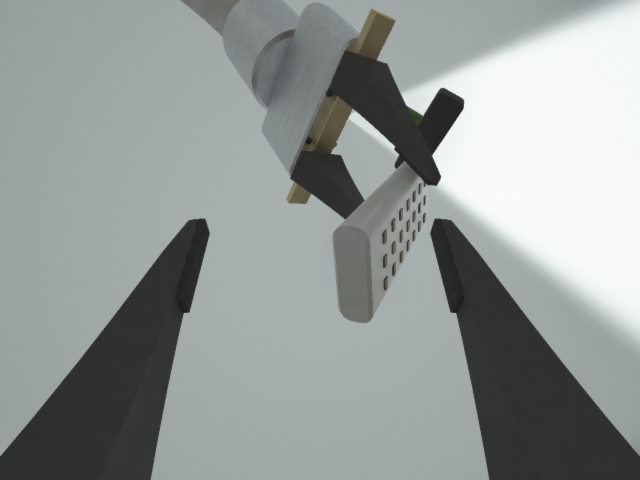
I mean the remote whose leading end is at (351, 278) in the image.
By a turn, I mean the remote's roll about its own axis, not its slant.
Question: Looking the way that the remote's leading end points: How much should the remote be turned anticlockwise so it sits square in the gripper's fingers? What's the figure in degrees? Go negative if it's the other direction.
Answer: +32

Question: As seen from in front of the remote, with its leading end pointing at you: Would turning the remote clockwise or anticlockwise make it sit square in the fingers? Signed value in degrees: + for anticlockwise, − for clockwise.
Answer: -32

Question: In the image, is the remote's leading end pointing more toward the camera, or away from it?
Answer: Toward

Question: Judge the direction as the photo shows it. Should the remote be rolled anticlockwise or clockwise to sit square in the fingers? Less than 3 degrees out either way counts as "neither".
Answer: Clockwise
